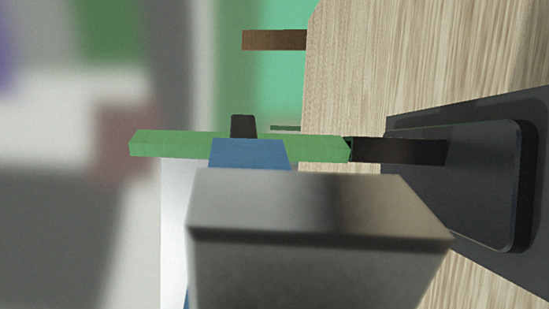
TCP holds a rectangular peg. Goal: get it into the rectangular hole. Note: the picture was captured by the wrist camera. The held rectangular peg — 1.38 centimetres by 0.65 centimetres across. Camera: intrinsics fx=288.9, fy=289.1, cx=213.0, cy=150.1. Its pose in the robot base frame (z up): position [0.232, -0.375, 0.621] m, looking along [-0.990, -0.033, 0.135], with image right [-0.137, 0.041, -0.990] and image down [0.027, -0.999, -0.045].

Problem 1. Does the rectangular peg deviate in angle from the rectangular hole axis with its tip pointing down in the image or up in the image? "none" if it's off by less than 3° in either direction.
none
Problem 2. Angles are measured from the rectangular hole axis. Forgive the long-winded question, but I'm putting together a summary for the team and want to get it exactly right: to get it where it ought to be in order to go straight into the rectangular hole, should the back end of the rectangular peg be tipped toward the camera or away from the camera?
Away
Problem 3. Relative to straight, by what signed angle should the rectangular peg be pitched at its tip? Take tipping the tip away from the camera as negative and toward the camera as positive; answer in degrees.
+4°
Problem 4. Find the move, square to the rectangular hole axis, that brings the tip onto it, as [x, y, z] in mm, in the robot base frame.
[0.0, 0.1, 0.0]
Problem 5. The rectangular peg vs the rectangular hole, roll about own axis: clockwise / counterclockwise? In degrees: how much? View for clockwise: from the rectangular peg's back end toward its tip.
clockwise, 27°
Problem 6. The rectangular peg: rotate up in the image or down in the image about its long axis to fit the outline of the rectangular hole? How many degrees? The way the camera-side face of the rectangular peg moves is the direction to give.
up, 27°
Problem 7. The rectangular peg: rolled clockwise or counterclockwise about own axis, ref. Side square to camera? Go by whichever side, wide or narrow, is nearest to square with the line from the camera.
clockwise
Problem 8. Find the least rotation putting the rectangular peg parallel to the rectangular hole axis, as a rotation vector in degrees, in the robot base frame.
[-1, -4, 0]
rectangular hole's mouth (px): [345, 148]
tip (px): [343, 148]
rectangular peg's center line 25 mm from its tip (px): [285, 147]
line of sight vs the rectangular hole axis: 73°
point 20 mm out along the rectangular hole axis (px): [297, 146]
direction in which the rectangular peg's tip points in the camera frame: [1.00, 0.03, -0.07]
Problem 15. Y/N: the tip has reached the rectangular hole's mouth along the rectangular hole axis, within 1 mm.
yes
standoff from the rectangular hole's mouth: 0.7 mm
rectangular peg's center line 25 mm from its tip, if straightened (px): [284, 146]
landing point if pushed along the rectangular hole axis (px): [345, 148]
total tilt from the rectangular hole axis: 4°
